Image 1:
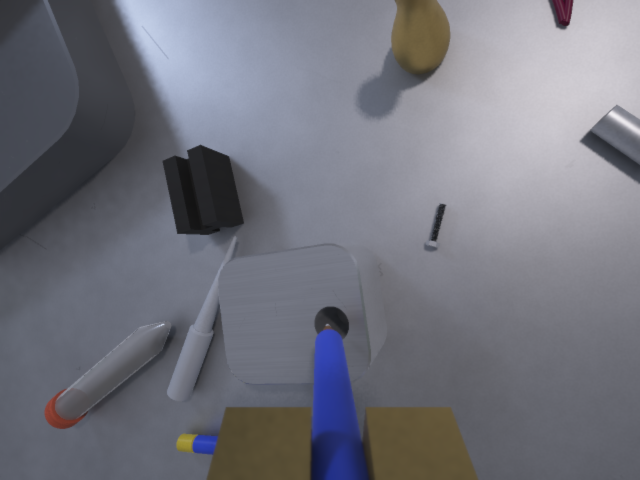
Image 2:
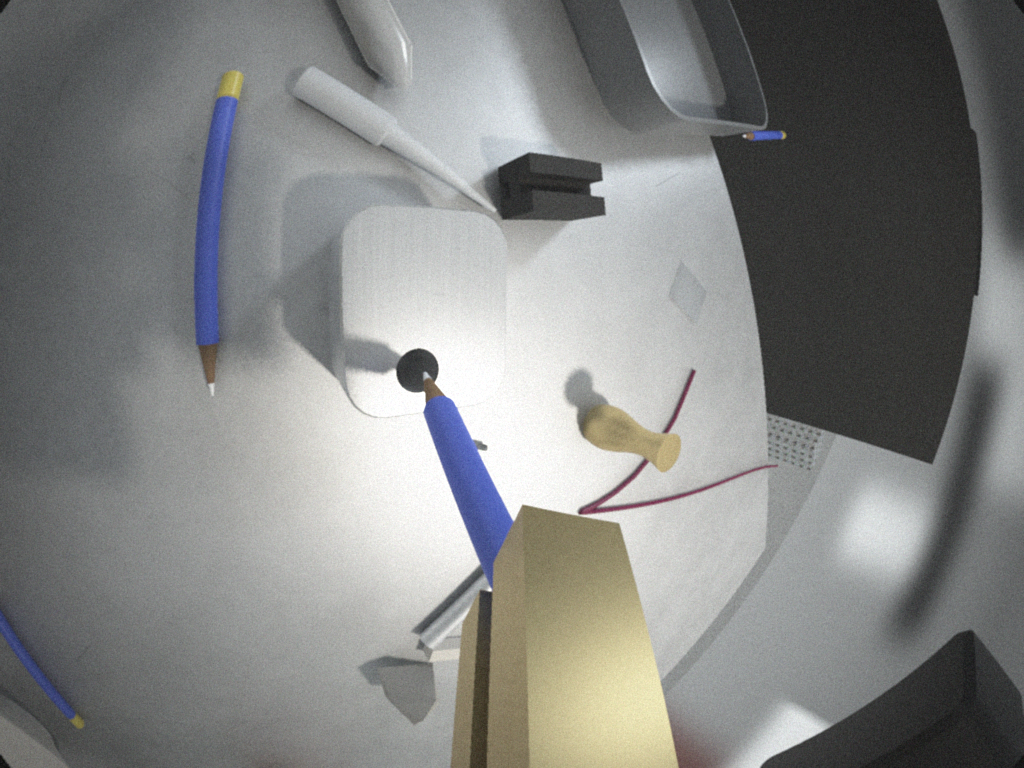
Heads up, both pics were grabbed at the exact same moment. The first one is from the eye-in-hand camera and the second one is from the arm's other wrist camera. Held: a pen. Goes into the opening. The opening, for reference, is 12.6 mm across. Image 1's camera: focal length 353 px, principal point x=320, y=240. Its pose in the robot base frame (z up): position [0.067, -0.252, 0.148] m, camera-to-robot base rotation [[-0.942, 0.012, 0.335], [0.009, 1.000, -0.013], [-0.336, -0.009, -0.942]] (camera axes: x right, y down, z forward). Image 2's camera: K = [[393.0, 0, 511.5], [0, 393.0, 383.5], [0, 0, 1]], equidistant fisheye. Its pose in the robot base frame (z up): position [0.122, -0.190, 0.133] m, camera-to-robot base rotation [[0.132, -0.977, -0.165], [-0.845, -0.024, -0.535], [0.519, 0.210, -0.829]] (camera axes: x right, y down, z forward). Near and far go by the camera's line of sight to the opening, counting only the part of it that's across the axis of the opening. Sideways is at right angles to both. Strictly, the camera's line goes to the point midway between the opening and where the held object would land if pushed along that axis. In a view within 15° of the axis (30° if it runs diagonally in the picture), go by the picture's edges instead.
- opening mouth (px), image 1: x=331, y=324
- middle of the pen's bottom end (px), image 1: x=327, y=325
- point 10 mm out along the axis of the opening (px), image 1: x=321, y=331
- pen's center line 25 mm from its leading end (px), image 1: x=329, y=353
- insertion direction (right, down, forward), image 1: [0.34, 0.01, 0.94]
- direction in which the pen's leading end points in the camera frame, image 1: [0.00, -0.06, 1.00]
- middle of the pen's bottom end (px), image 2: x=424, y=373
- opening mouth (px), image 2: x=417, y=371
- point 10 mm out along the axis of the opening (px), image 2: x=430, y=378
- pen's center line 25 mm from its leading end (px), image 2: x=448, y=432
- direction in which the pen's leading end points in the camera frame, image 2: [-0.38, -0.52, 0.76]
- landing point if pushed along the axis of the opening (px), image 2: x=420, y=370
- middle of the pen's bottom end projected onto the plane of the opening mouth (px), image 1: x=331, y=322
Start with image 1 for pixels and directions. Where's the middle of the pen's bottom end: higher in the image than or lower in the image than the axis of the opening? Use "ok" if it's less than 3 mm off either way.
ok
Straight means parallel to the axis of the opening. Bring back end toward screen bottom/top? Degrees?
Toward screen top, 4°
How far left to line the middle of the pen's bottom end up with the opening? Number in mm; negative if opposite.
-0.1
